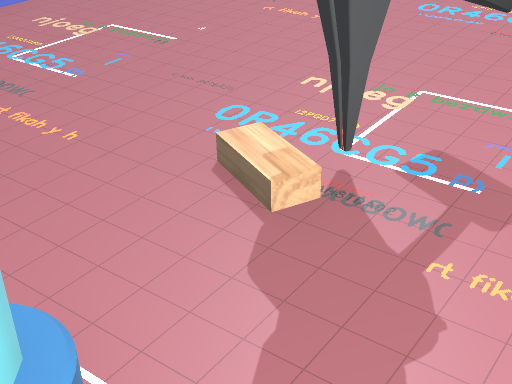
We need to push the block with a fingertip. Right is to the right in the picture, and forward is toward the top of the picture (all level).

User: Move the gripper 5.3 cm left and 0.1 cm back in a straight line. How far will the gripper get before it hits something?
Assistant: About 3.5 cm
